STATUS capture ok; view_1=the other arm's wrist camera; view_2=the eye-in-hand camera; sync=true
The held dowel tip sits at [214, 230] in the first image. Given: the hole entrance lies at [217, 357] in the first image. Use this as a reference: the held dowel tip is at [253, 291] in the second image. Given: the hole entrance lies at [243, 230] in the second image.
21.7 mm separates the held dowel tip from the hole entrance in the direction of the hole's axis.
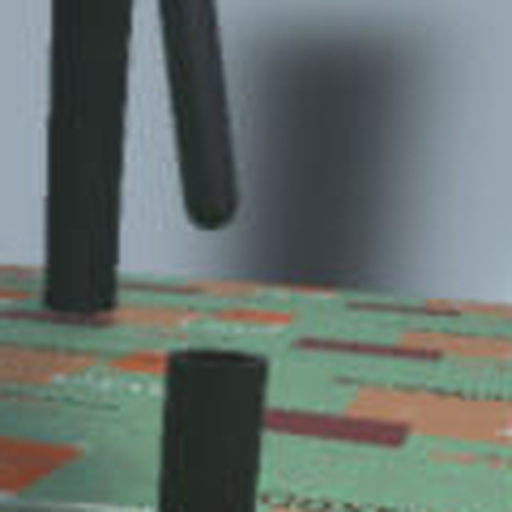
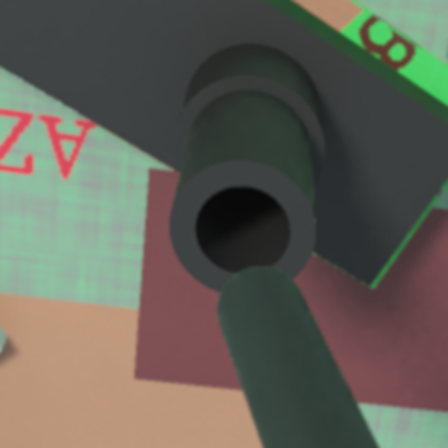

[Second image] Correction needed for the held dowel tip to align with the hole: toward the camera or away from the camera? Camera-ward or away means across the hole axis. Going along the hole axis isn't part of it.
away

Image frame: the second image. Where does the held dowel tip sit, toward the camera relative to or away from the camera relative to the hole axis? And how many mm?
toward, 2 mm

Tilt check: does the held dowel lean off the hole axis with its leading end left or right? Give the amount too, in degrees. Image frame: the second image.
left, 12°

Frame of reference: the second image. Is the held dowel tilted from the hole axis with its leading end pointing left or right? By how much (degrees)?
left, 12°
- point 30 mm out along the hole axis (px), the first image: [230, 179]
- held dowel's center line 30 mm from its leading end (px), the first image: [191, 40]
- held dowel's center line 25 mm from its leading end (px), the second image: [302, 408]
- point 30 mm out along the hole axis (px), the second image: [233, 339]
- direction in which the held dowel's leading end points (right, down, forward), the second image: [-0.30, -0.50, 0.81]
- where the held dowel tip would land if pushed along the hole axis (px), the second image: [258, 218]
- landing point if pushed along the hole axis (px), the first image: [205, 358]

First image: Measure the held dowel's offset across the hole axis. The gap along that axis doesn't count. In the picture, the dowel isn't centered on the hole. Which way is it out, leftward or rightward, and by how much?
Leftward, 2 mm

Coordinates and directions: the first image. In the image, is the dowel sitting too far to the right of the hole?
No
